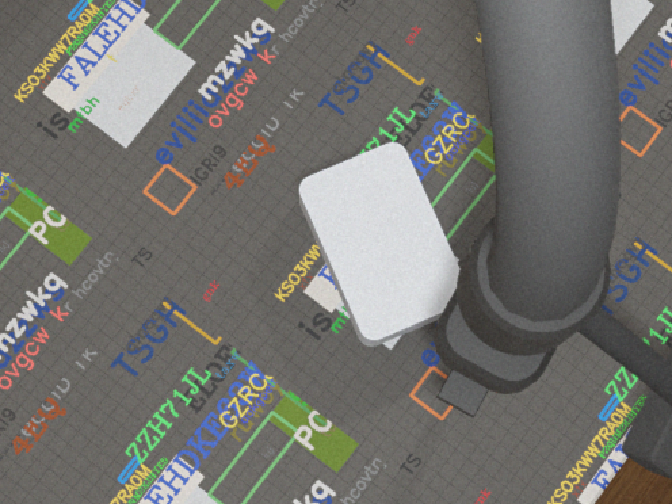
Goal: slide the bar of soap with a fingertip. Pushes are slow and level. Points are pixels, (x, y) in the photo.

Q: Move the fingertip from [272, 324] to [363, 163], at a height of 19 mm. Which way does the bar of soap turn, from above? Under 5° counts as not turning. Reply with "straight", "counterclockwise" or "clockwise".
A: clockwise
